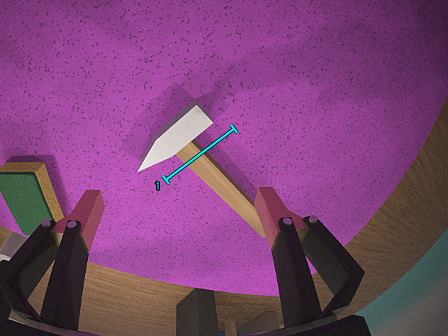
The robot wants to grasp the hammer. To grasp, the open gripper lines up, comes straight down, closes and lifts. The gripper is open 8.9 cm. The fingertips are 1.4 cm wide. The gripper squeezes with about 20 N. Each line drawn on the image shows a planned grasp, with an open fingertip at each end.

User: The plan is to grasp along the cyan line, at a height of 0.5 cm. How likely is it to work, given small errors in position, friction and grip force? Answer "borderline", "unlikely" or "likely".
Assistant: likely
